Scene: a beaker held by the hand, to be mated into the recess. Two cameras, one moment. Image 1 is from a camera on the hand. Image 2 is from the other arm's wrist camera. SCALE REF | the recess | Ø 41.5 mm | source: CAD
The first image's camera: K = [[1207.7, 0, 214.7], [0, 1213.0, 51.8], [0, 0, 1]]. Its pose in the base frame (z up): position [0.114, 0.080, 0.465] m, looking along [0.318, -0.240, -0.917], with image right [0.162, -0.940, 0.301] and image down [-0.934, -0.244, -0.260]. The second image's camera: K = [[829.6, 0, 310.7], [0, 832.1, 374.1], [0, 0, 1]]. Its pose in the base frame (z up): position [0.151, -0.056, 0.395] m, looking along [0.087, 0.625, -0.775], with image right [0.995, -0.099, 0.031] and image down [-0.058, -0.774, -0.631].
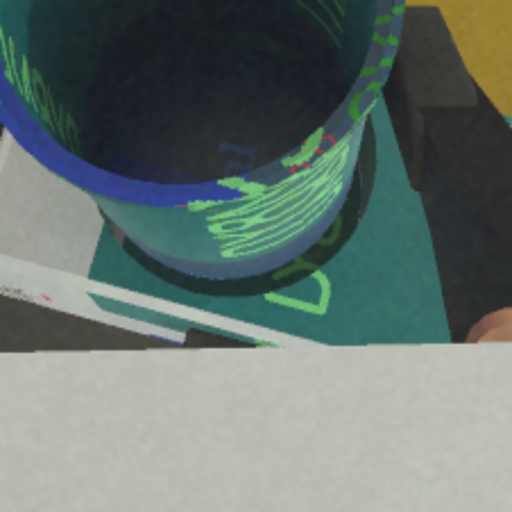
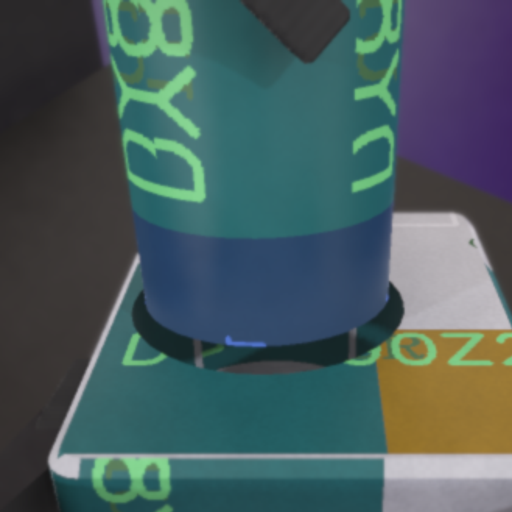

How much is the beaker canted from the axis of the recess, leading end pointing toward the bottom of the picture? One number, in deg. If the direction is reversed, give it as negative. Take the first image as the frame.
0

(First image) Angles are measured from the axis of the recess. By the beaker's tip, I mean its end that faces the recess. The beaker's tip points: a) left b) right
b

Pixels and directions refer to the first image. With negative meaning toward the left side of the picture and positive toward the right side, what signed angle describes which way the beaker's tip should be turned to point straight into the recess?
-3°
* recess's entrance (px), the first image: [231, 151]
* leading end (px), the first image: [224, 148]
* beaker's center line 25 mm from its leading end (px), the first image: [210, 96]
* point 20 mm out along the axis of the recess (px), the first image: [230, 111]
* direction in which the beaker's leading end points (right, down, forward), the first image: [0.08, 0.33, 0.94]
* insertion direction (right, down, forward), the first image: [0.02, 0.33, 0.94]
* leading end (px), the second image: [267, 291]
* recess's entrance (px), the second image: [268, 303]
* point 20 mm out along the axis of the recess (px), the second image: [265, 175]
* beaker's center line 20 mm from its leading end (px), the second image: [262, 160]
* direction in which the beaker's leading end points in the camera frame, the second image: [0.01, 0.88, 0.48]
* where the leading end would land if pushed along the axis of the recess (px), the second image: [267, 300]
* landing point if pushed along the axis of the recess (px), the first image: [225, 150]

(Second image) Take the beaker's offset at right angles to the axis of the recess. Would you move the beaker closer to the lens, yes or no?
Yes

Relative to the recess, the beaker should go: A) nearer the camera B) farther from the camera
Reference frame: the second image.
A
